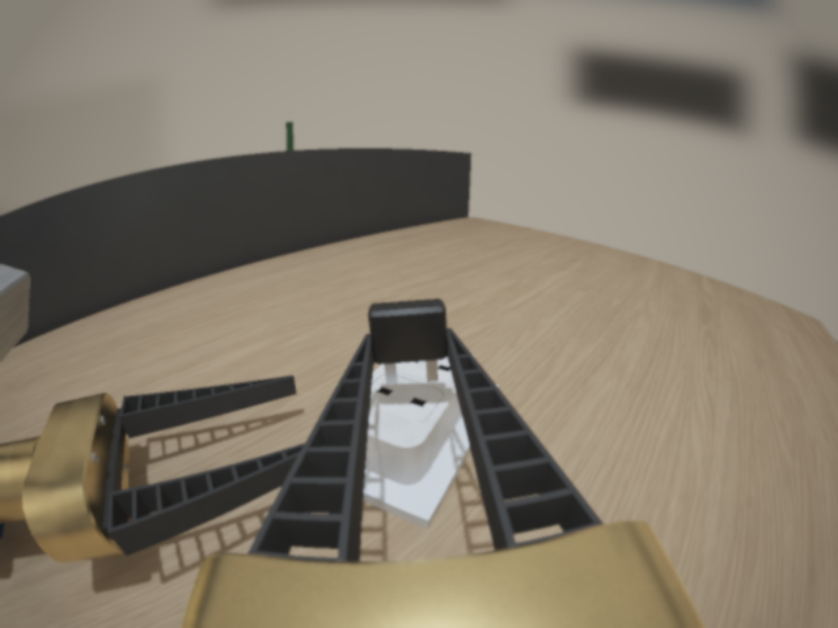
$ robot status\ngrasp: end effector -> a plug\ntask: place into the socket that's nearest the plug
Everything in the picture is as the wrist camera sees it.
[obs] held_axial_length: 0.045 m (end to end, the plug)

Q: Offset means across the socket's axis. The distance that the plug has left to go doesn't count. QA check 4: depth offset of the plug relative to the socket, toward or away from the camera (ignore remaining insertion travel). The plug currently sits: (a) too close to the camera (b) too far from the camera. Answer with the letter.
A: a
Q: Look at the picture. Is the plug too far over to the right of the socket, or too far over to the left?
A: right
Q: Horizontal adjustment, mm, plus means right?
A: -6.3 mm
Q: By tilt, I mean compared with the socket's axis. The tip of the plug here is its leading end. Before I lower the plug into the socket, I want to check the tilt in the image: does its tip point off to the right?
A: Yes
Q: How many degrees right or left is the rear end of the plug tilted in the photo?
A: 4.0° left.
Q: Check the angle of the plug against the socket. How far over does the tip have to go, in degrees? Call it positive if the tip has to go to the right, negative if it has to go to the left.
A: -4.0°
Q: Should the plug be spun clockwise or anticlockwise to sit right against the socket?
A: clockwise
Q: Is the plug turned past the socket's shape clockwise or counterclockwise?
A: counterclockwise
